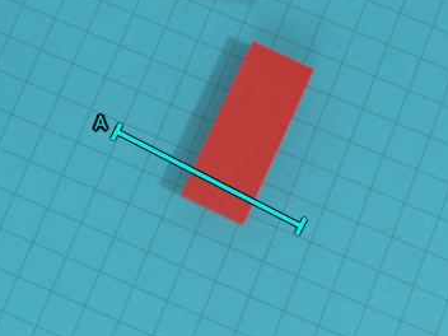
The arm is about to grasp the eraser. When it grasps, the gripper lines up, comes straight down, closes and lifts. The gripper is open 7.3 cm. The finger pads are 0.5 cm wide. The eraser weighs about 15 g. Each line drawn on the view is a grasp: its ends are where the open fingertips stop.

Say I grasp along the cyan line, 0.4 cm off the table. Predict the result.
It's held firmly, and lifts cleanly.
